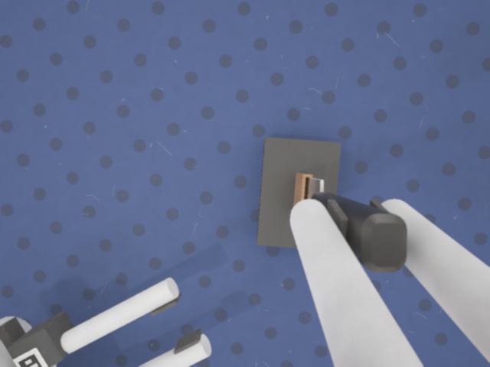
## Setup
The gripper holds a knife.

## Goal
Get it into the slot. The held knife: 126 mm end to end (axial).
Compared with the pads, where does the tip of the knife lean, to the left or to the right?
right

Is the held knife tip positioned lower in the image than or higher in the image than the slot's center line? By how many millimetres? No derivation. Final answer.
higher, 0.3 mm

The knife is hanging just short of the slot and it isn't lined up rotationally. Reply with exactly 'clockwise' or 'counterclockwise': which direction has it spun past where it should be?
counterclockwise

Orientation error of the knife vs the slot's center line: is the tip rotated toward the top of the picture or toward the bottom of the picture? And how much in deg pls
0 degrees

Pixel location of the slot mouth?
[305, 198]

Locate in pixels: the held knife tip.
[309, 199]

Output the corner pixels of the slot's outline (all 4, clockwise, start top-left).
[305, 177], [309, 177], [306, 220], [302, 219]

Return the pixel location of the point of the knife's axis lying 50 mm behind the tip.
[325, 209]

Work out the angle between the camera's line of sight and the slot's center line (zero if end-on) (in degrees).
10 degrees

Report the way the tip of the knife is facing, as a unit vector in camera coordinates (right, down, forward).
[0.03, -0.04, 1.00]

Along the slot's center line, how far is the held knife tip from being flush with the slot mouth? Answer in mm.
Hard to tell when looking along the axis: roughly 3 to 27 mm. A look from the side would settle it.

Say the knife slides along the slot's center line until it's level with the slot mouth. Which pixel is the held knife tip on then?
[306, 198]
